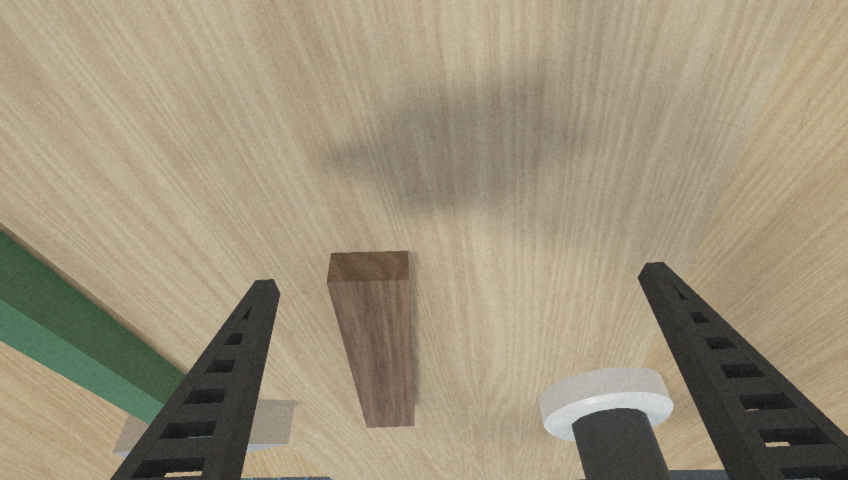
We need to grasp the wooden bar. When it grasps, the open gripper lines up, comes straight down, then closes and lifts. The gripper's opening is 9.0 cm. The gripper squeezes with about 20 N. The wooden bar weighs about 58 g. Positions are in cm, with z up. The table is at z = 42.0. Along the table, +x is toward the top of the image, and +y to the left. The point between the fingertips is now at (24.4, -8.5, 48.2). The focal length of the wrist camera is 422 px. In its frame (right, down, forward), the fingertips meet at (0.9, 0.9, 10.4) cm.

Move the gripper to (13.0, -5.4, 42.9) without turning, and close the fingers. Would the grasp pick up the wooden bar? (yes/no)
yes
